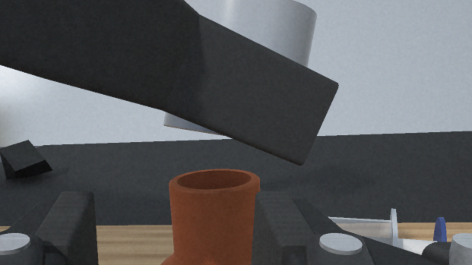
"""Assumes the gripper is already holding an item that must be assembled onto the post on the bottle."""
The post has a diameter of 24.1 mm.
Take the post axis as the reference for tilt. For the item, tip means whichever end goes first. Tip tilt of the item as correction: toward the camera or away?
As correction, the tip should be tilted 8.4° away from the camera.
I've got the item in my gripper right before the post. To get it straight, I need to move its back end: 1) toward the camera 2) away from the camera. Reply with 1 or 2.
1
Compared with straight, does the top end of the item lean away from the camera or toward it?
away
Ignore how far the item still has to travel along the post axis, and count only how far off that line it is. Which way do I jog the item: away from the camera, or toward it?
away
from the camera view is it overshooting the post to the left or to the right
to the right
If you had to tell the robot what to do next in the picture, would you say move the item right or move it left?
I'd say move it left.
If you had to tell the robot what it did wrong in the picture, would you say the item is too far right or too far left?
I'd say it's too far right.
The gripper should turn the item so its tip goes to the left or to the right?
So the tip goes to the right.
